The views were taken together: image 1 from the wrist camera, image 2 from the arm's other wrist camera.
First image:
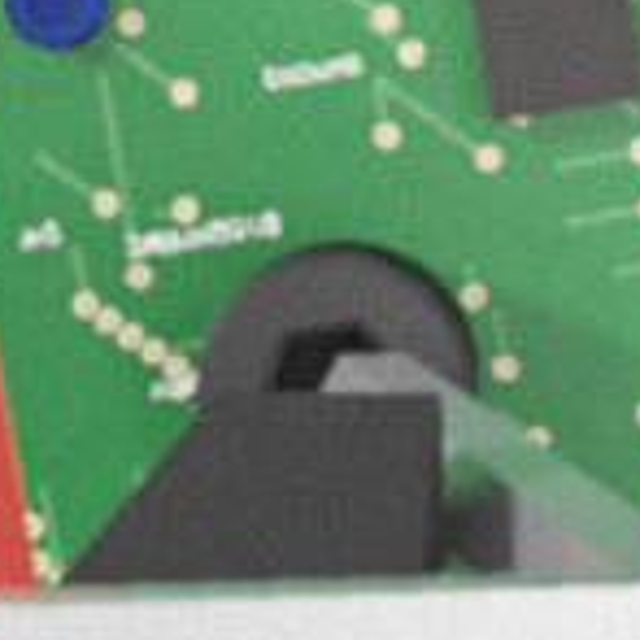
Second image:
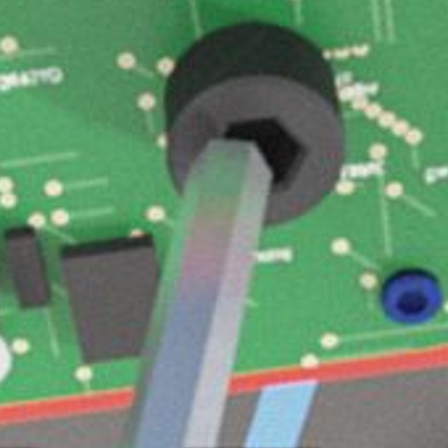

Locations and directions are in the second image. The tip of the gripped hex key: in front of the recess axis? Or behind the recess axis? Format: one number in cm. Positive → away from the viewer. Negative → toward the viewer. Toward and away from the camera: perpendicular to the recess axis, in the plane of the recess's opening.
-0.05
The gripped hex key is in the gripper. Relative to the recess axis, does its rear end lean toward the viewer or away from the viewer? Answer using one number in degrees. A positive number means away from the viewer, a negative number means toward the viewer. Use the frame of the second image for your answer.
0
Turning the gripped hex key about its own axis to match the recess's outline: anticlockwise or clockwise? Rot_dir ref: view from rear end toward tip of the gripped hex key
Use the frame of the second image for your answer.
Anticlockwise
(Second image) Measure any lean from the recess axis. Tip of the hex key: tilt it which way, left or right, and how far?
10° to the left
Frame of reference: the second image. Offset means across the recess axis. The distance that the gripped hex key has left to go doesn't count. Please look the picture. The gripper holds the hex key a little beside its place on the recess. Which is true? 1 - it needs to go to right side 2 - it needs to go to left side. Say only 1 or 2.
1
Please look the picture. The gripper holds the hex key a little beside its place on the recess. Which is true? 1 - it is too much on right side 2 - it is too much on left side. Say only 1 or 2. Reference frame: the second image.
2
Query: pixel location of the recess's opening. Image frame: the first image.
x=334, y=395
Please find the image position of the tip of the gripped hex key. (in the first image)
x=372, y=407
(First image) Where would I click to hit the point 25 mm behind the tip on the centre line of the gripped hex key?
x=463, y=485
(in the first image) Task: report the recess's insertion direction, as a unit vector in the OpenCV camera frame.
[0.00, -0.11, 0.99]
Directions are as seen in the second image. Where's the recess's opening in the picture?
x=256, y=157
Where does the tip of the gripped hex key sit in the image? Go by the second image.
x=231, y=167
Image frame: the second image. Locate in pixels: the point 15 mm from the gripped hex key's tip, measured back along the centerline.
x=197, y=314
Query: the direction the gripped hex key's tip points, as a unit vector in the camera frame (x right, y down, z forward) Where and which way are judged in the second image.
[0.18, -0.65, 0.74]
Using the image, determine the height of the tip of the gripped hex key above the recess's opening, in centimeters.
0.16 cm
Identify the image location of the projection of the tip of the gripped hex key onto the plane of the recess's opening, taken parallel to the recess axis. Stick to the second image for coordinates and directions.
x=230, y=153
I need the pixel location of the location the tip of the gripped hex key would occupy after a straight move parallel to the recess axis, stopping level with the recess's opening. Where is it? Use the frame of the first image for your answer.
x=374, y=402
